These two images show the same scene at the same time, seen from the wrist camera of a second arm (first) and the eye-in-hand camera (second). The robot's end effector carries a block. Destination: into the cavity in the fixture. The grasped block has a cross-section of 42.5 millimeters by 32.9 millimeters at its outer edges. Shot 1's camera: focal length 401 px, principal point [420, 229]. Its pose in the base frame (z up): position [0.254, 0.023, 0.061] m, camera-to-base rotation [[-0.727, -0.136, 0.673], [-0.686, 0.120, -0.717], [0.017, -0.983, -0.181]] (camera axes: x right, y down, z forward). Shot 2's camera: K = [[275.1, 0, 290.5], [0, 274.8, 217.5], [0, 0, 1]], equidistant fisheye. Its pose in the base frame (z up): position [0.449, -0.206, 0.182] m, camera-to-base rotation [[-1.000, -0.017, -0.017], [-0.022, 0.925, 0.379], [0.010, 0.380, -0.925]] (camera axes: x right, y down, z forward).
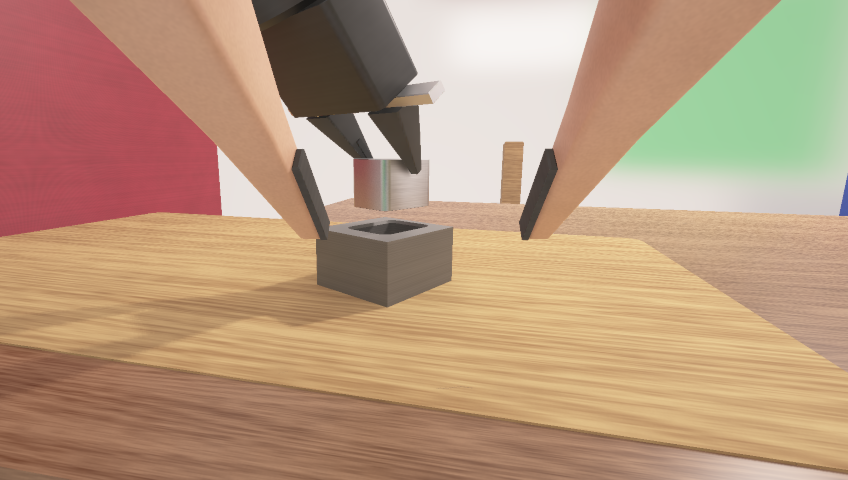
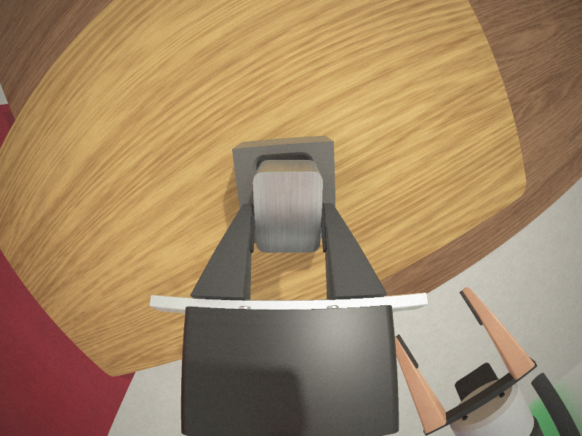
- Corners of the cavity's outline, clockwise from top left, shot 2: [254, 158], [310, 154], [313, 219], [262, 223]
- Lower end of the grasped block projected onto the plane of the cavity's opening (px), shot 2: [288, 188]
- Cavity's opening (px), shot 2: [285, 190]
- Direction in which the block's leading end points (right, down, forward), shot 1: [-0.01, 0.98, 0.19]
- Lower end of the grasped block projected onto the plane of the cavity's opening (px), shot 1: [391, 226]
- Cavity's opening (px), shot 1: [389, 226]
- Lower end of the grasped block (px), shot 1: [392, 206]
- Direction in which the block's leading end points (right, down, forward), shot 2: [-0.01, -0.39, 0.92]
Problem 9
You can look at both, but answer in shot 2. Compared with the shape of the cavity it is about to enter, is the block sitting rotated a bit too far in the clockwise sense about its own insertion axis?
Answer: Yes
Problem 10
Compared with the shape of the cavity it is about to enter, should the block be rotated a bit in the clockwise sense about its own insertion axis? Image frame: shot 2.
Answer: No
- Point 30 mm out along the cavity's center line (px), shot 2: [284, 206]
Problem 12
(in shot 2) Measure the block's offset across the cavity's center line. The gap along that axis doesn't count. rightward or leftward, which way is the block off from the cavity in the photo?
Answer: rightward
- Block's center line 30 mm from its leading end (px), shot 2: [288, 214]
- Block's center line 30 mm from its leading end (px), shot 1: [392, 160]
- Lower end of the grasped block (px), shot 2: [288, 195]
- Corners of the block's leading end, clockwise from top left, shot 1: [350, 206], [397, 201], [431, 205], [385, 211]
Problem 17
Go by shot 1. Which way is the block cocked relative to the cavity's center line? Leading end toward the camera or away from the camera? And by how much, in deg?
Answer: Away, 0.2°
